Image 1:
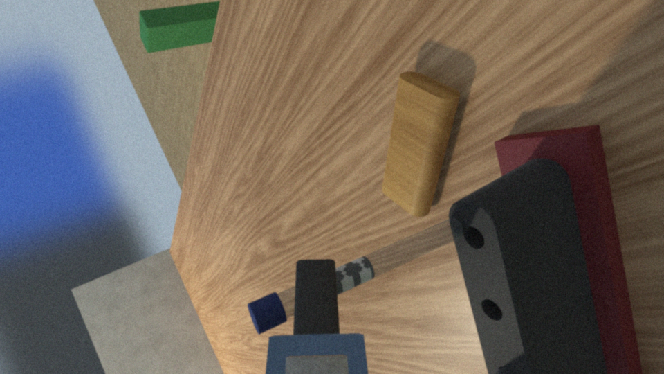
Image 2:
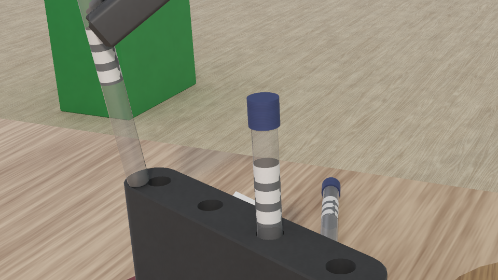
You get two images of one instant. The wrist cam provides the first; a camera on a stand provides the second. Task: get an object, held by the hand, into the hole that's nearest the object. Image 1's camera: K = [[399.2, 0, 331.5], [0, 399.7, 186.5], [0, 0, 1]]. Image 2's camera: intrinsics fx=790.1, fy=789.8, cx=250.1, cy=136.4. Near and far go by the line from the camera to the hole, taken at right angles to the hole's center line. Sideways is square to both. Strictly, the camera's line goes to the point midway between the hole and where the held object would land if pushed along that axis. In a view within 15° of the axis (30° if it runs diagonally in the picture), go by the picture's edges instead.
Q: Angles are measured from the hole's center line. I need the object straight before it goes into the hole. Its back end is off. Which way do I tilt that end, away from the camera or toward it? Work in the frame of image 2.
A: Away from the camera.
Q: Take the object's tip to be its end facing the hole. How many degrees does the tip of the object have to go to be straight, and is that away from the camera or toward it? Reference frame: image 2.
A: 2°, toward the camera
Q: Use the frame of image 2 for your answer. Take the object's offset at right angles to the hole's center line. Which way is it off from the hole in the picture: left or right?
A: Left
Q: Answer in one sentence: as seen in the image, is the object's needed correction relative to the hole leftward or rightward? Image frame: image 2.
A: Its needed correction is rightward.
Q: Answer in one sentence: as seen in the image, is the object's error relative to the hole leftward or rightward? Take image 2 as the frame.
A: Its error is leftward.
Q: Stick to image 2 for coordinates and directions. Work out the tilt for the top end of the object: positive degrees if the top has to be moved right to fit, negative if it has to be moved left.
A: +8°
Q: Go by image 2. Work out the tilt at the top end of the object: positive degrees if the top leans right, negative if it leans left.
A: -8°
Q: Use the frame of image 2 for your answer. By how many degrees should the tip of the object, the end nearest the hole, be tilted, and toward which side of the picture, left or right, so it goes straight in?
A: 8° to the left
